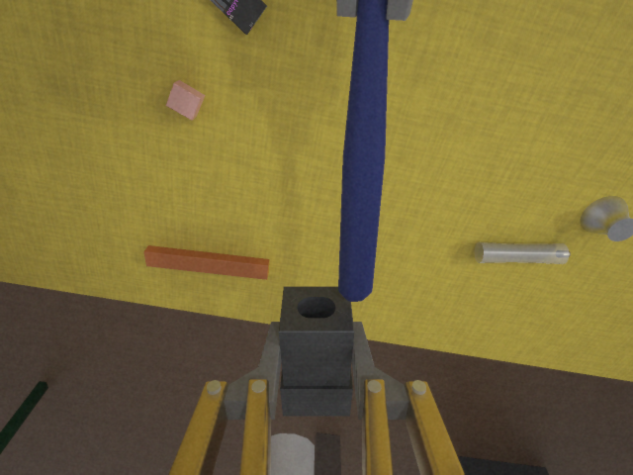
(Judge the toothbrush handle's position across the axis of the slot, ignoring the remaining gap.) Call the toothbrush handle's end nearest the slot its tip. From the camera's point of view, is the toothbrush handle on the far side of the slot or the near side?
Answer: The far side

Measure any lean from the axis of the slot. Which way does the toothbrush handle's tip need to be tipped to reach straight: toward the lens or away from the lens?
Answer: Away from the lens, by 6°.

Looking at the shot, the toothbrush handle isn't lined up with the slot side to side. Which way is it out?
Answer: Right

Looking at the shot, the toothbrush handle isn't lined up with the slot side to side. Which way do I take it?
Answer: Left
